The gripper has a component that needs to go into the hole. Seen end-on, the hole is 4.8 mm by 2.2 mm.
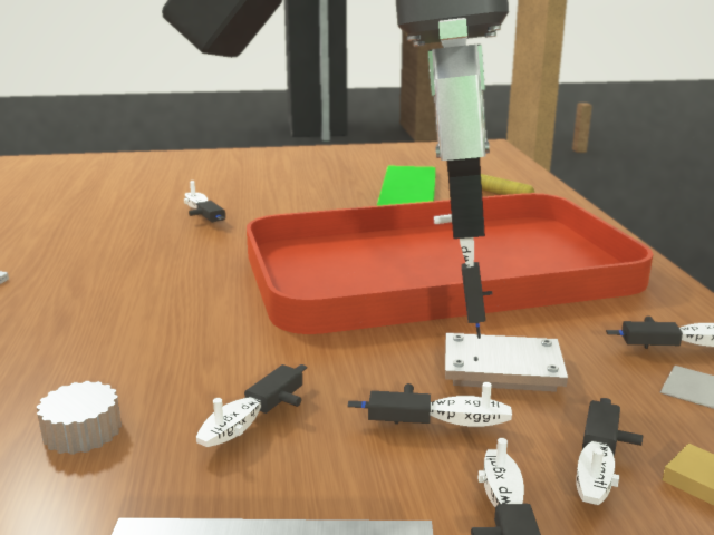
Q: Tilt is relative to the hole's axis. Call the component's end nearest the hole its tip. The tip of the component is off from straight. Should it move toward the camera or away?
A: away
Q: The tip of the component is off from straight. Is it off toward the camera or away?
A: toward
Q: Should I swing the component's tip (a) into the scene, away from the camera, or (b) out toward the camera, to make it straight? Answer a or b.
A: a
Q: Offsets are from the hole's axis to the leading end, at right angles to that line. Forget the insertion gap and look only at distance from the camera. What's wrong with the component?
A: Too far from the camera.
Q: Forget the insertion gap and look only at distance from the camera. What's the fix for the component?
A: Move it toward the camera.
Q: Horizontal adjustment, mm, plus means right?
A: -1 mm
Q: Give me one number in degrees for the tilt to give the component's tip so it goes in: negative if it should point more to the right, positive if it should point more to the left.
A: +11°
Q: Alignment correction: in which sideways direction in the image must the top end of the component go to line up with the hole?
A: Right
